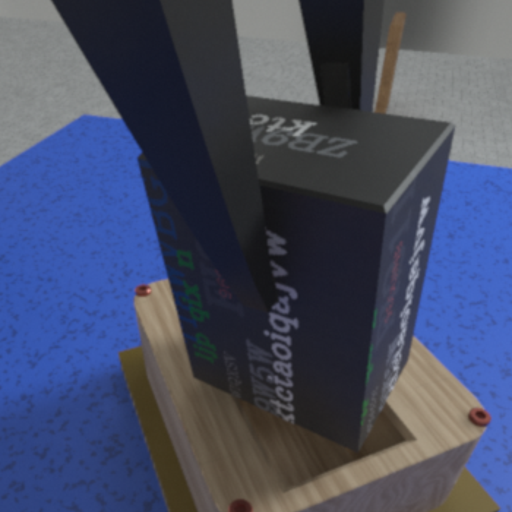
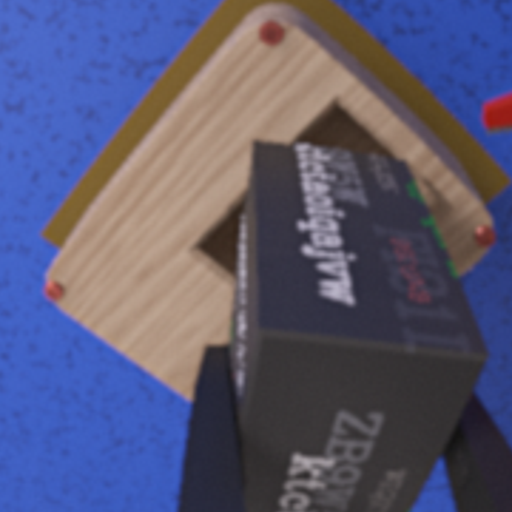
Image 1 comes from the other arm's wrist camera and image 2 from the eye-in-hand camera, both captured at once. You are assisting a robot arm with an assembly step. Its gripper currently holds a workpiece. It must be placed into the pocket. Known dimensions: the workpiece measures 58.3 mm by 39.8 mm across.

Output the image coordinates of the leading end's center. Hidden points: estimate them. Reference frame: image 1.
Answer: [299, 370]

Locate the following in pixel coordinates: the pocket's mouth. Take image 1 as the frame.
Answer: [301, 388]

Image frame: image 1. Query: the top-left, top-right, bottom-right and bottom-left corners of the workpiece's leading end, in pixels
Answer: [257, 310], [404, 362], [356, 451], [197, 378]

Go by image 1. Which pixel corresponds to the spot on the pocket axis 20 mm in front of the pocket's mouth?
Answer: [307, 345]

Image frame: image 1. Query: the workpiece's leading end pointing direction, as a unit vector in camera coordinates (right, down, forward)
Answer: [0.09, 0.71, 0.70]

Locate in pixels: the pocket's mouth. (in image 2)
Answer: [318, 228]

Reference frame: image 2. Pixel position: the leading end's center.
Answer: [312, 243]

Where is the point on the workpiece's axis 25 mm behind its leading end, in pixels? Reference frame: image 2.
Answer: [320, 296]

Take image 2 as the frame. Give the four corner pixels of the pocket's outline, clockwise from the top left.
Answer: [337, 104], [444, 207], [298, 333], [195, 251]

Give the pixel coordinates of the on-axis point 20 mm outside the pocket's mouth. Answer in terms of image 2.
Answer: [319, 262]

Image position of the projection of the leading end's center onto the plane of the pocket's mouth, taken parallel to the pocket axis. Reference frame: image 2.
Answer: [311, 233]

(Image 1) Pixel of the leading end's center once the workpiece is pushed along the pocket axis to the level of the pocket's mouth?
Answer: [298, 383]

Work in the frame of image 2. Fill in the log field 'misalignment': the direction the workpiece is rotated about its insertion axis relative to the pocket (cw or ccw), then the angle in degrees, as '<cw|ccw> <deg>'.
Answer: ccw 34

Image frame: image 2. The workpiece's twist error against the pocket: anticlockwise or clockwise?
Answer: The twist error is anticlockwise.

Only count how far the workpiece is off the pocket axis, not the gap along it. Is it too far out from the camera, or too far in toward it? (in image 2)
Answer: Too far out from the camera, 1.7 mm.

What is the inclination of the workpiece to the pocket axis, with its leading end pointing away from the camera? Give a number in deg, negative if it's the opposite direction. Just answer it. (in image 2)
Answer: -5

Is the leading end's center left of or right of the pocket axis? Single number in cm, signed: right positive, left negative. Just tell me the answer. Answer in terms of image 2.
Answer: -0.19

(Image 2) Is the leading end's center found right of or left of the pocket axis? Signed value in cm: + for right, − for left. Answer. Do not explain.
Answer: -0.19

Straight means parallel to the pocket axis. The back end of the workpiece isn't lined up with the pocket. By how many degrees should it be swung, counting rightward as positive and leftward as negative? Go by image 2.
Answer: -4°
